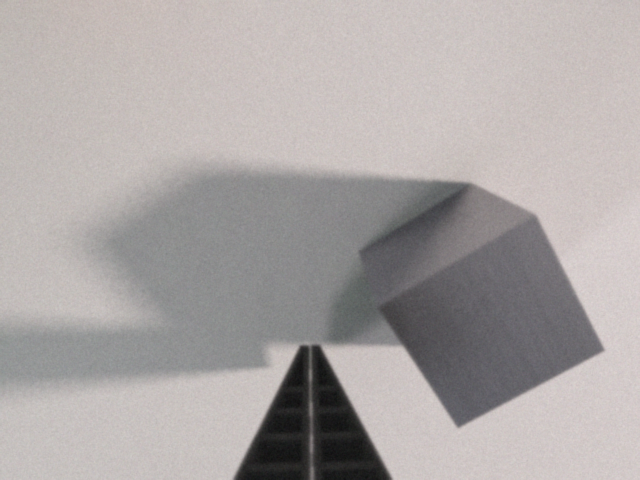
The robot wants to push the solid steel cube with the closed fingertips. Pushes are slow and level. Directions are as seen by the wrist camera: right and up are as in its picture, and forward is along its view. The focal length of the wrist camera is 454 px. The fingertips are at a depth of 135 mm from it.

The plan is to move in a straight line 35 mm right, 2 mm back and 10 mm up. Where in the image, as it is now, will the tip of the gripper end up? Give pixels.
(431, 330)

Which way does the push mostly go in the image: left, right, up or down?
right

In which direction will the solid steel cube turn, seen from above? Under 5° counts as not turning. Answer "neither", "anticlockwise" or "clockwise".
anticlockwise

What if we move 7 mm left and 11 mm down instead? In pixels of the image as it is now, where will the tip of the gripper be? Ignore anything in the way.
(285, 401)

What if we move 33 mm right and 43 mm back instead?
(470, 419)

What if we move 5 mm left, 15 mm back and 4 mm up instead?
(289, 364)
